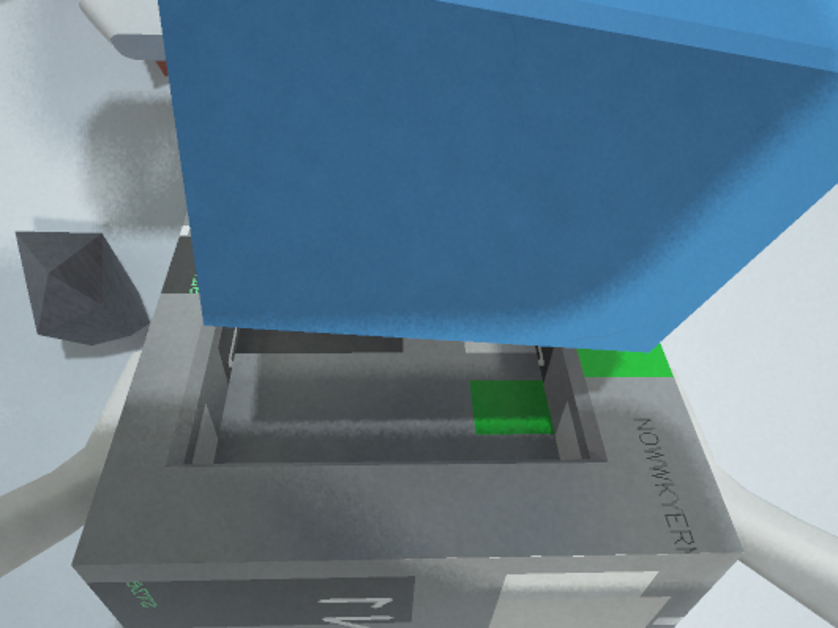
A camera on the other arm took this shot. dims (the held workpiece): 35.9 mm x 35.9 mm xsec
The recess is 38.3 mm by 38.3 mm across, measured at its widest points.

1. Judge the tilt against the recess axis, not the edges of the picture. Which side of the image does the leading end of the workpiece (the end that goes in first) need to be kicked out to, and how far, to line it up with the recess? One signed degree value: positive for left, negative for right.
-11°
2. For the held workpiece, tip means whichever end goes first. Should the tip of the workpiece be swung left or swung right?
It should be swung right.
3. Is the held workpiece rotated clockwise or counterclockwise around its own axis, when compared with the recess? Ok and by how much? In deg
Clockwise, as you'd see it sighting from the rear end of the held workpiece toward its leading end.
Counterclockwise, 3°
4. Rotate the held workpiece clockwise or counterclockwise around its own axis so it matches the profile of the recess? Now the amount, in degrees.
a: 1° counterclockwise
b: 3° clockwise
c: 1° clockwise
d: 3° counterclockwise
b
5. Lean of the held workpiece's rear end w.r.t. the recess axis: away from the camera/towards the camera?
Towards
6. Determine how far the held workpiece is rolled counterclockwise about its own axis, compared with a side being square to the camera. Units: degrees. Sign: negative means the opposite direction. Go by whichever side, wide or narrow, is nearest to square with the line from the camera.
17
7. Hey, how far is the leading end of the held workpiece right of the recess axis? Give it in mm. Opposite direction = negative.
3
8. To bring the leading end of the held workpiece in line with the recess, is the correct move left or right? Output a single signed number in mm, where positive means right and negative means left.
-3
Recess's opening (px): (388, 313)
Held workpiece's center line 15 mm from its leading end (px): (476, 17)
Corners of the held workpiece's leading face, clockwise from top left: (241, 16), (571, 69), (636, 349), (214, 323)
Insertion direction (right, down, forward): [-0.03, 0.65, 0.76]
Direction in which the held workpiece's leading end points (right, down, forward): [-0.21, 0.43, 0.88]
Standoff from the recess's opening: 18 mm
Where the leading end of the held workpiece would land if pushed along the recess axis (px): (418, 315)
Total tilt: 18°
